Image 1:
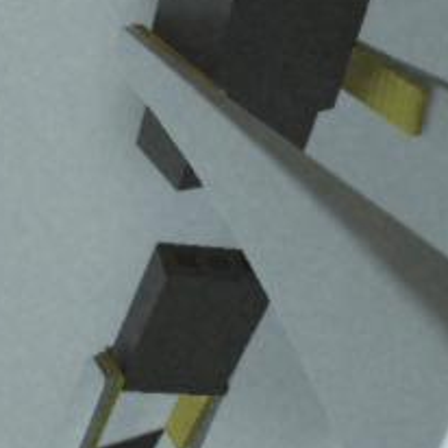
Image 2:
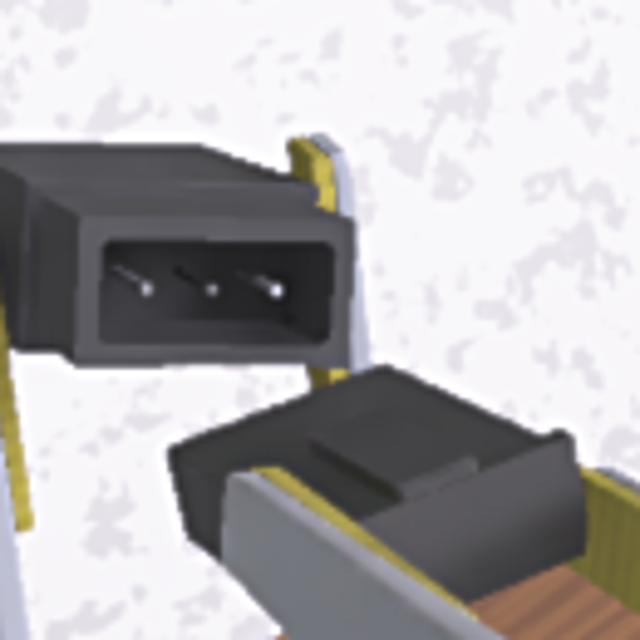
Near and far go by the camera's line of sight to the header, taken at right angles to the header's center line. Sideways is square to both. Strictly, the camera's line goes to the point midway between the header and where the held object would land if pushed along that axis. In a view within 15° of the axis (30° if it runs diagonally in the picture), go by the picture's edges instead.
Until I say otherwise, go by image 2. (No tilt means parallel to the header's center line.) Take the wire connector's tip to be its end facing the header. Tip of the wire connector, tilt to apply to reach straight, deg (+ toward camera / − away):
-2°

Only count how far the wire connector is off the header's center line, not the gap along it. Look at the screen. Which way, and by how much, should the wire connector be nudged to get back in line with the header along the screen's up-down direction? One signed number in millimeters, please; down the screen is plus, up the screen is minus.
-8.0 mm

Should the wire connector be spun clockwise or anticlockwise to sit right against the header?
clockwise

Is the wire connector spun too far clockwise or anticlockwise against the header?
anticlockwise

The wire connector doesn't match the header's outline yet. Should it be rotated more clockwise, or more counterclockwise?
It should be rotated more clockwise.

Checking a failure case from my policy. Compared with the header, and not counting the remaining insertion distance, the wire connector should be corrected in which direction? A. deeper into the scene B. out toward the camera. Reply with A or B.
B

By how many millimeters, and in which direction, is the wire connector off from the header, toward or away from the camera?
6.5 mm away from the camera

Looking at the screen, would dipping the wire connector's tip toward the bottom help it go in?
No

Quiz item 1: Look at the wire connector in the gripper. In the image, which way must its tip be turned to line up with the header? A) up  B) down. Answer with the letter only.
A

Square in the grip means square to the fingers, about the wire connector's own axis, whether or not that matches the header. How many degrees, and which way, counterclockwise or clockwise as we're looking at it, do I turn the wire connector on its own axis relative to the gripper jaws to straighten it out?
19 degrees clockwise

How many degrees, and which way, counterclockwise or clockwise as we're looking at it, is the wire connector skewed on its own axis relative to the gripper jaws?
19 degrees counterclockwise
